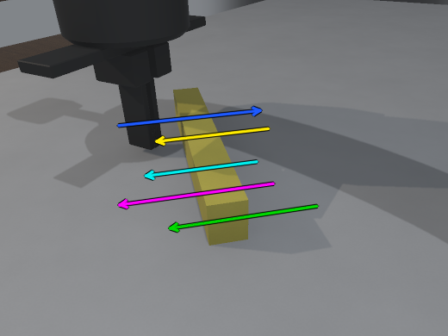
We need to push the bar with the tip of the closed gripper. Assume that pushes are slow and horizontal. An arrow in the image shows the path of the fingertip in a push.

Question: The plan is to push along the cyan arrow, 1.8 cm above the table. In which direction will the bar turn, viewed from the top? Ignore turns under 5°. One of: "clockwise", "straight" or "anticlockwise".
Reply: clockwise
